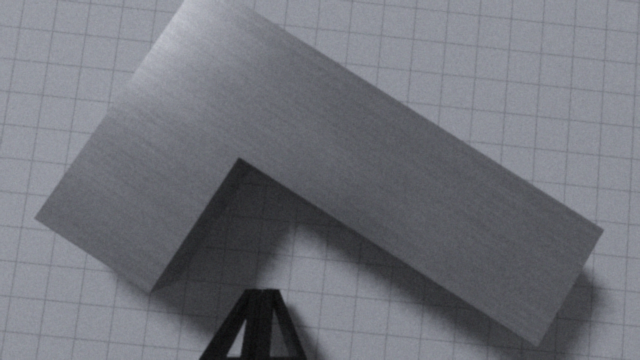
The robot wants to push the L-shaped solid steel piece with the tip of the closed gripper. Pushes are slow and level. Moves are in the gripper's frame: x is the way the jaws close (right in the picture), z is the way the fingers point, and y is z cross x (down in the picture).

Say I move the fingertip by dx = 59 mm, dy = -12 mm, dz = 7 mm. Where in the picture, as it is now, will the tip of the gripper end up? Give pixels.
(511, 234)

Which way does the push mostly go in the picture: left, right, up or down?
right

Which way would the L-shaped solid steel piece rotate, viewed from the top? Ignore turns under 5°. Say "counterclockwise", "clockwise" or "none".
counterclockwise
